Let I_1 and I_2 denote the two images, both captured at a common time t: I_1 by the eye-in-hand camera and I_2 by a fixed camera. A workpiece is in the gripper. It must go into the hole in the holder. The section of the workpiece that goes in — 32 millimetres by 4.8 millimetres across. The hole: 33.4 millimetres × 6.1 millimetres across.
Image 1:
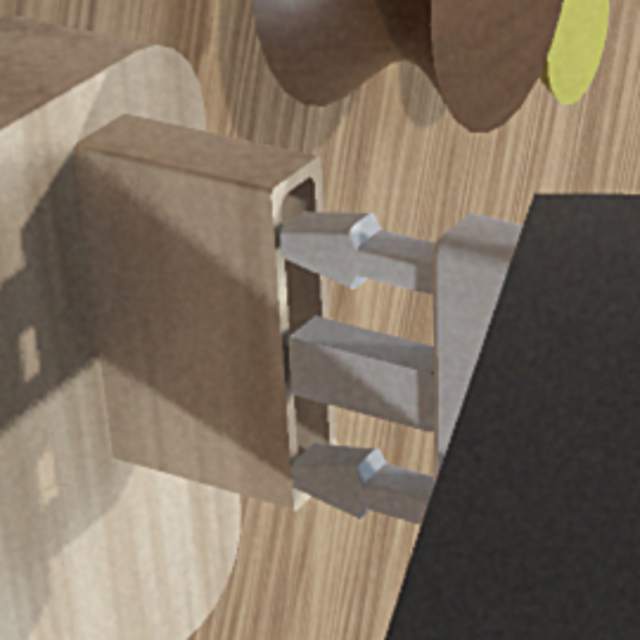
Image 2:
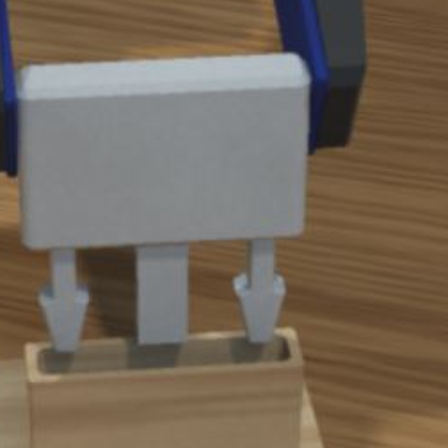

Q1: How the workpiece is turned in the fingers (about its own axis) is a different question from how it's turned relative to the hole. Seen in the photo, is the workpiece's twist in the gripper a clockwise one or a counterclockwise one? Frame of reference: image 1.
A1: It's a clockwise twist.
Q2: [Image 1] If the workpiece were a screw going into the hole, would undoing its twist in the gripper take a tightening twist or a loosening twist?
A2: It would take a loosening twist of 3 degrees.
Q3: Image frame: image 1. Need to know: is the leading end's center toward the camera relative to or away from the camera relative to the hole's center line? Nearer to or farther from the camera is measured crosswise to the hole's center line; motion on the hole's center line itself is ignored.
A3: toward
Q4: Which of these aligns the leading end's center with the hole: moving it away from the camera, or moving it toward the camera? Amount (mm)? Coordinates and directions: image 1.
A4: 2.5 mm away
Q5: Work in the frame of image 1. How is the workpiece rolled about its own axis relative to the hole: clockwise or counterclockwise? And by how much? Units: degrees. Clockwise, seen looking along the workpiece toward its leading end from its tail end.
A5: 1 degree clockwise
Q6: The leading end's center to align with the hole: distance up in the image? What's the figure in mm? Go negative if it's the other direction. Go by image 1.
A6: 1.6
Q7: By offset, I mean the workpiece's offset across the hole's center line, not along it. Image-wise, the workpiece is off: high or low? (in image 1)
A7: Low
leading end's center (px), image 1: [299, 354]
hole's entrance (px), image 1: [307, 339]
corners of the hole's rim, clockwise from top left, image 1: [280, 198], [314, 172], [331, 465], [300, 495]
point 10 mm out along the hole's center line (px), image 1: [396, 362]
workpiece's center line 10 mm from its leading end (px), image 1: [390, 378]
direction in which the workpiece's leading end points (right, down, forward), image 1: [-0.92, -0.24, 0.32]
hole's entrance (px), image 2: [163, 354]
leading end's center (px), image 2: [161, 336]
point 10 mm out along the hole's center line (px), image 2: [163, 291]
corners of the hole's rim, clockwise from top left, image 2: [35, 348], [285, 334], [292, 360], [38, 375]
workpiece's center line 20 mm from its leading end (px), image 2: [161, 207]
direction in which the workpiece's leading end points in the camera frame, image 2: [0.04, 0.82, 0.57]
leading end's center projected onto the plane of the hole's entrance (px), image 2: [161, 342]
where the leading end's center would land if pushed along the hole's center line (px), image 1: [291, 351]
